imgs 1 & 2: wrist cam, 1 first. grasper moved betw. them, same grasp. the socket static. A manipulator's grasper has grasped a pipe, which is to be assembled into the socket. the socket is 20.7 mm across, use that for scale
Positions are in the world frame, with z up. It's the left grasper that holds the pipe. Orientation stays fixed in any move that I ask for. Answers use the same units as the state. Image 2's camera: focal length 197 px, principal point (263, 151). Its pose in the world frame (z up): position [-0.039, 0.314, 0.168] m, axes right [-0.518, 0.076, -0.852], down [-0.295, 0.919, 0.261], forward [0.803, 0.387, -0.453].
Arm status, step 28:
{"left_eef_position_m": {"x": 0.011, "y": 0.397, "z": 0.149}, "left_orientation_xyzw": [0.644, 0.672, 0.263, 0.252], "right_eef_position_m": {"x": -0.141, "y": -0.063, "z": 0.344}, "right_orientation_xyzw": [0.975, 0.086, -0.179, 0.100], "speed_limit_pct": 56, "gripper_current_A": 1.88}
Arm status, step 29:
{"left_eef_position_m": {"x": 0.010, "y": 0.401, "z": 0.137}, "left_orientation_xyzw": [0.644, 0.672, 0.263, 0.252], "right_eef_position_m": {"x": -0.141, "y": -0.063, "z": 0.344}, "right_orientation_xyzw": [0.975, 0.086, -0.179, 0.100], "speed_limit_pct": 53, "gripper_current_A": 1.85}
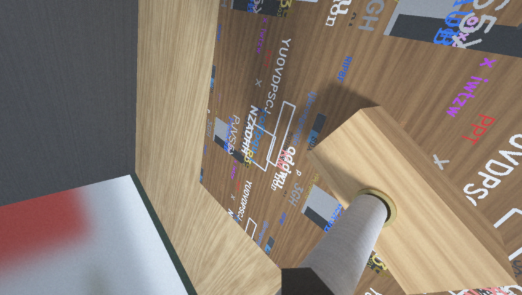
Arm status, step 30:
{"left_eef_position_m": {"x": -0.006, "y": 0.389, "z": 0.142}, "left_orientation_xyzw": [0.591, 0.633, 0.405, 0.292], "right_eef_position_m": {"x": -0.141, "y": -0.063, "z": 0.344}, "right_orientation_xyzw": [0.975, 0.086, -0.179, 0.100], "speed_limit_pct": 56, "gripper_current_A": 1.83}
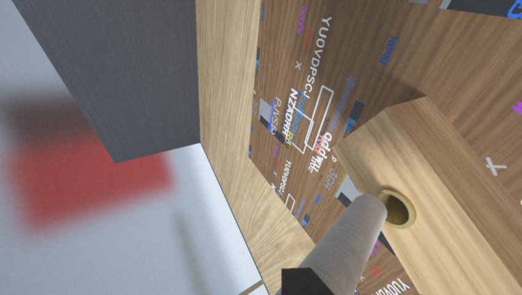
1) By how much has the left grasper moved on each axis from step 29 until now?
{"x": -0.016, "y": -0.012, "z": 0.005}
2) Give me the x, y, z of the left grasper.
{"x": -0.006, "y": 0.389, "z": 0.142}
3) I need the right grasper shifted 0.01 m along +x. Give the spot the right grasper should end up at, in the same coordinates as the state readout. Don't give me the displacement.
{"x": -0.131, "y": -0.063, "z": 0.344}
